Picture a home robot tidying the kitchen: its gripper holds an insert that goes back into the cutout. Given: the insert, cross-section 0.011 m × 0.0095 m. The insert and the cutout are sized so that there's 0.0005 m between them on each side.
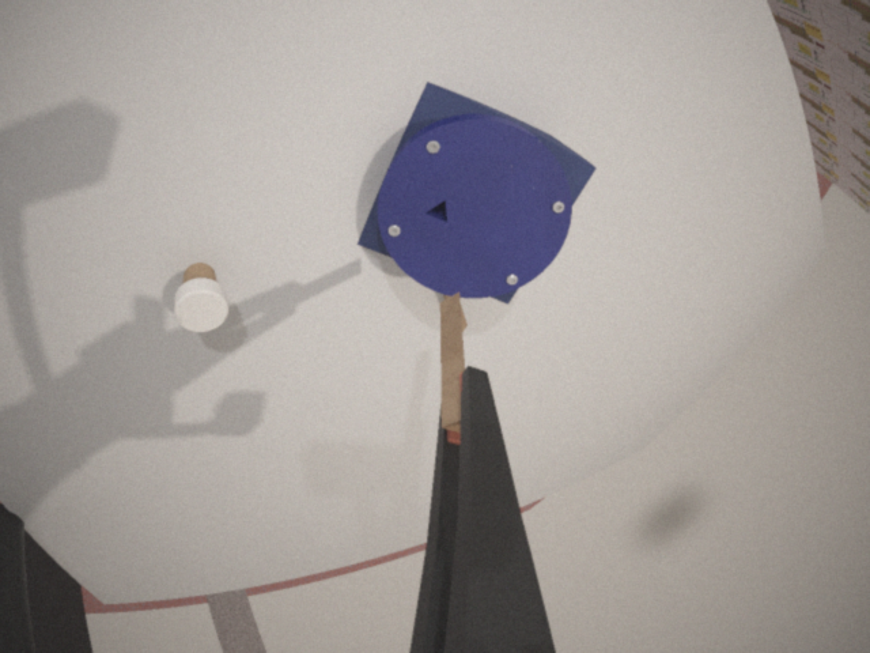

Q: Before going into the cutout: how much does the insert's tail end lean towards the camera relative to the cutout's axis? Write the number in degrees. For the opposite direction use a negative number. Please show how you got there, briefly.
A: If it were straight, the insert would be seen about 34° from end-on
It's seen about 37° from end-on
Its tail end leans 37 - 34 = 3° away from the camera, so its tip points towards the camera
=> -3

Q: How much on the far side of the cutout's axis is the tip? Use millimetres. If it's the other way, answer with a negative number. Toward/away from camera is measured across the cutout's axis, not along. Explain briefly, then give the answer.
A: Tip at [453, 301], cutout at [439, 212]
Gap along the axis ≈ 36.4 mm
Pushed straight in, it lands at [452, 263]
Its miss has a component of 51.8 px away from the camera
Scale that way ≈ 1.72 px/mm
Offset = 51.8 / 1.72 = 30.1 mm
=> +30.1
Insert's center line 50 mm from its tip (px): [457, 381]
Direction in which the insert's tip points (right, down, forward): [0.00, -0.64, 0.77]
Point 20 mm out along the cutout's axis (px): [438, 228]
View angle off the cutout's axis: 22°
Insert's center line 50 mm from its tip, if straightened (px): [455, 377]
